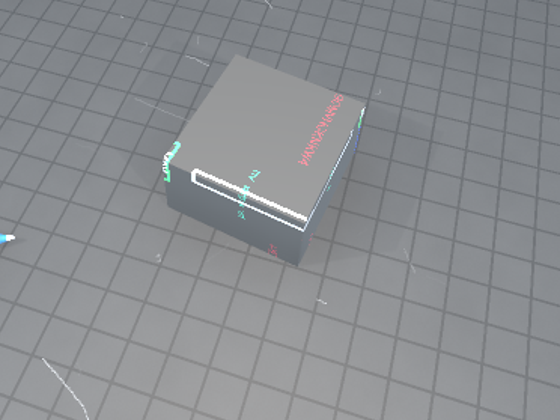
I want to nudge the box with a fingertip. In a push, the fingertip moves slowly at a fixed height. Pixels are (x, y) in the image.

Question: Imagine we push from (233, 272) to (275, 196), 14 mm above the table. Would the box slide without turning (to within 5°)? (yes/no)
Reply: no
